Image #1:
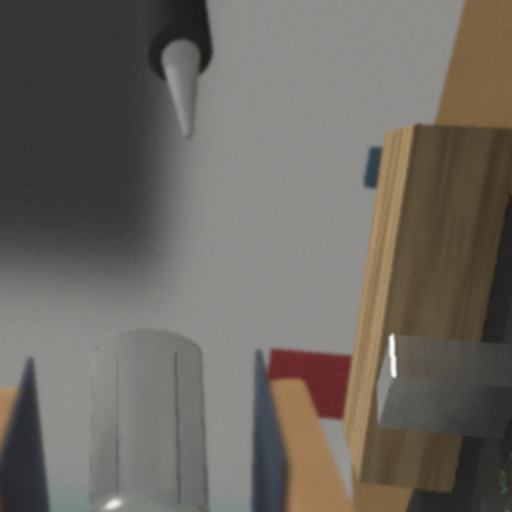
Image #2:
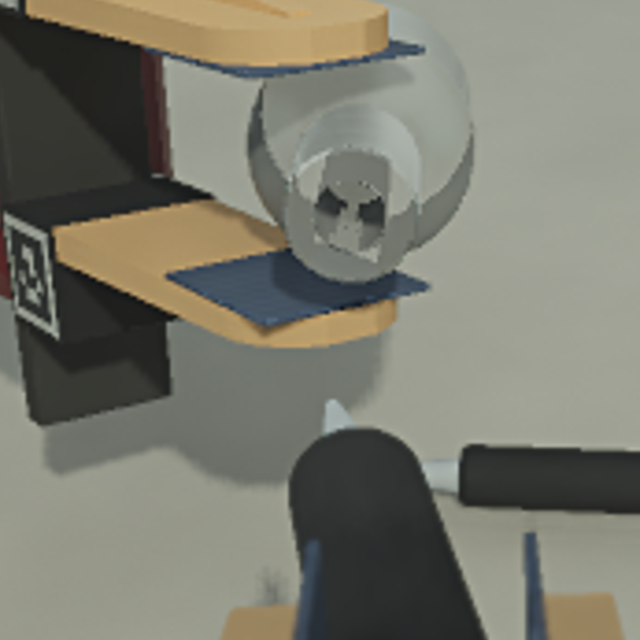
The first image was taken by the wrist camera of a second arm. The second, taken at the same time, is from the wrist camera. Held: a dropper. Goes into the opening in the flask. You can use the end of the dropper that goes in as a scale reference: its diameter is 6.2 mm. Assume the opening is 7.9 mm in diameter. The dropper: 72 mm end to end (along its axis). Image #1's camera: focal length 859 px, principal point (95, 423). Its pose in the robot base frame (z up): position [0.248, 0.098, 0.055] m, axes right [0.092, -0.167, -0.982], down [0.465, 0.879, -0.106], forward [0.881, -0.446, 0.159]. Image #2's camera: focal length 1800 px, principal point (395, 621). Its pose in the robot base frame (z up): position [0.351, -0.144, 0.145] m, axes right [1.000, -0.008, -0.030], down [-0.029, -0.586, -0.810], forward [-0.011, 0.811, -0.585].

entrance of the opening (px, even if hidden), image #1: (146, 356)
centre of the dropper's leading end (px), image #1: (189, 136)
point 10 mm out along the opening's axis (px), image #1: (146, 294)
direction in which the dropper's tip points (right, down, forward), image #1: [0.00, 0.82, -0.57]
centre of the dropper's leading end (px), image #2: (332, 405)
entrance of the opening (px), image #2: (349, 217)
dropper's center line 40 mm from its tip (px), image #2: (383, 585)
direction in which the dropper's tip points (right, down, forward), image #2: [-0.12, -0.42, 0.90]
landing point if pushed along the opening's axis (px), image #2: (351, 279)
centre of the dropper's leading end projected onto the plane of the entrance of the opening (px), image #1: (197, 354)

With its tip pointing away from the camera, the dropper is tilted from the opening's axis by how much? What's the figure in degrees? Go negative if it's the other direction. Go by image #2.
4

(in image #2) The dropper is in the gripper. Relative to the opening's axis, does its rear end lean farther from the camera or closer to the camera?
closer

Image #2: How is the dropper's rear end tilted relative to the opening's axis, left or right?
right

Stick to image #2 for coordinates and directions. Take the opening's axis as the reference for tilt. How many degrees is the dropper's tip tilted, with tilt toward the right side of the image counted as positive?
-8°

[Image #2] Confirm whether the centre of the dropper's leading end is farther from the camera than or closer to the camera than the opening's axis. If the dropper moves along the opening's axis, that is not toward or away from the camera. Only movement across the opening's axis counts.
farther

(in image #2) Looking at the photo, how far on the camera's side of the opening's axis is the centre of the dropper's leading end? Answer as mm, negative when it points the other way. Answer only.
-7

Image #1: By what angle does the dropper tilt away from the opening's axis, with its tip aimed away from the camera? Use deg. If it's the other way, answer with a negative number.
-8

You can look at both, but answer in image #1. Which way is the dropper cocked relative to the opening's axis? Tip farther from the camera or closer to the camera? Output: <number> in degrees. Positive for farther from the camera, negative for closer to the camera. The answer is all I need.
-8
